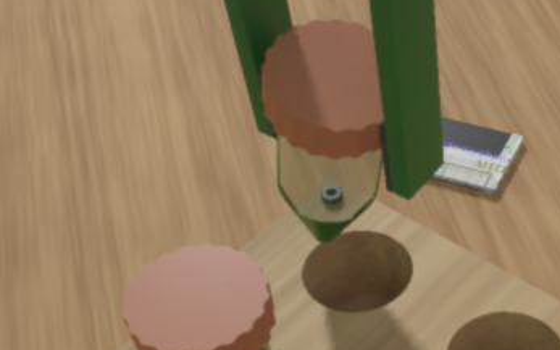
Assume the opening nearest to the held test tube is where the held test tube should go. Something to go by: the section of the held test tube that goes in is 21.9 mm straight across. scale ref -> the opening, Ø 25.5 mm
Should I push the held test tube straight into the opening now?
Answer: No. Tilt the held test tube's top 8° to the left and 11° away from the viewer, pivoting on its tip. Move the held test tube 6.3 mm to the right and 10.5 mm toward the viewer. Then slide it straight in.
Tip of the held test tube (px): [324, 233]
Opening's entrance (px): [357, 270]
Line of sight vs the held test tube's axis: 35°
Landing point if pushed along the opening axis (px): [325, 241]
